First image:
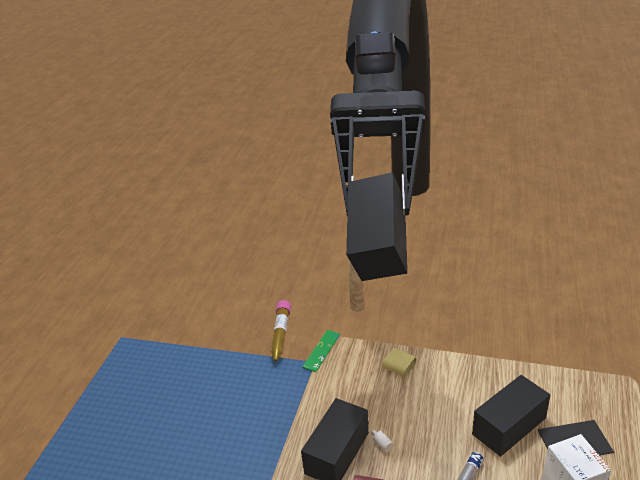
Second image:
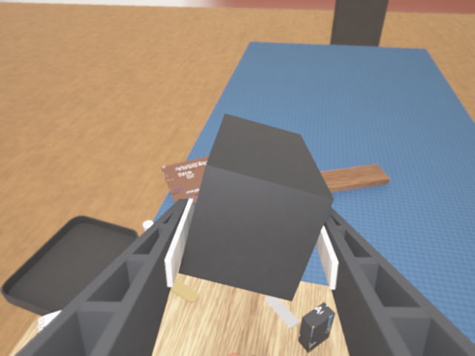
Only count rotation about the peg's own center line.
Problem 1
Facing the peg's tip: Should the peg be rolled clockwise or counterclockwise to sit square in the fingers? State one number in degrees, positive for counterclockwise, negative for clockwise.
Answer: -15.8

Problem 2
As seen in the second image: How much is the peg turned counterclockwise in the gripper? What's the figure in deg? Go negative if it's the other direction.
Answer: -15.8

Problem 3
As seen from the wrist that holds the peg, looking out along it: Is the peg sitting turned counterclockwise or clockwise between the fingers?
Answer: Clockwise
